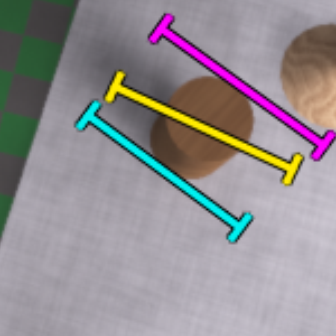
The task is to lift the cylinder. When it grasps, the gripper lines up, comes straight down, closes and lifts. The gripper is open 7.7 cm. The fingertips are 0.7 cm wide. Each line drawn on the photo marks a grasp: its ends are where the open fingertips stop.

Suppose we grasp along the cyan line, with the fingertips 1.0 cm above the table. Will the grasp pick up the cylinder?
No
